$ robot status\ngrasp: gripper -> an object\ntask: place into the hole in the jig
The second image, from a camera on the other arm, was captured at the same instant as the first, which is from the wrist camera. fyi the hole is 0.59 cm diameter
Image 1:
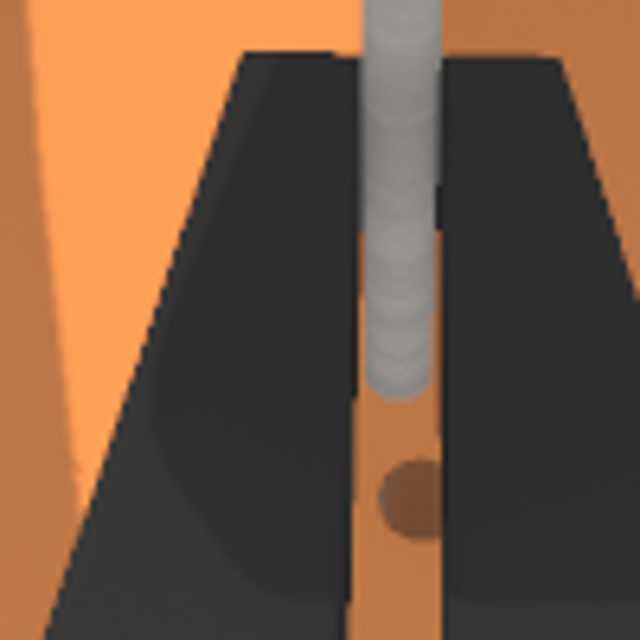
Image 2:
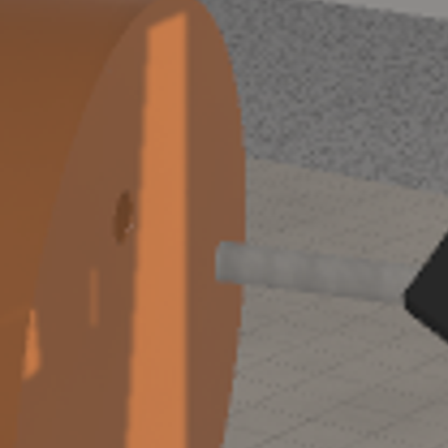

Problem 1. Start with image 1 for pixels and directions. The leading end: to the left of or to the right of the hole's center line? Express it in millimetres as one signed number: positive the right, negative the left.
-2

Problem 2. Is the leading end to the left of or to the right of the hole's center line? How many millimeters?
Left, 2 mm

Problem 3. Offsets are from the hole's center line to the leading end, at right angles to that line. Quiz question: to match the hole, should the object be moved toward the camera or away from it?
Toward it

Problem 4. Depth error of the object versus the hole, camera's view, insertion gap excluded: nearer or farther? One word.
farther
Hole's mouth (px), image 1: (422, 498)
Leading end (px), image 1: (398, 370)
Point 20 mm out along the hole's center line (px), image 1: (425, 360)
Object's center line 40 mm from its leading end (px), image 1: (401, 38)
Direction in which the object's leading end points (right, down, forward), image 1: [0.04, 0.65, 0.75]
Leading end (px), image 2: (220, 260)
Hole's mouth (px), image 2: (123, 217)
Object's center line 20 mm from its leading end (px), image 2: (397, 283)
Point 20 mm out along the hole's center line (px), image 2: (299, 239)
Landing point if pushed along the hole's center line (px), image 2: (126, 249)
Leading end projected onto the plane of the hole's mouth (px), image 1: (397, 443)

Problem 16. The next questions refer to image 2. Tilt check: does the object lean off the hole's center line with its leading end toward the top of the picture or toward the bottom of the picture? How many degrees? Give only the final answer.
0°
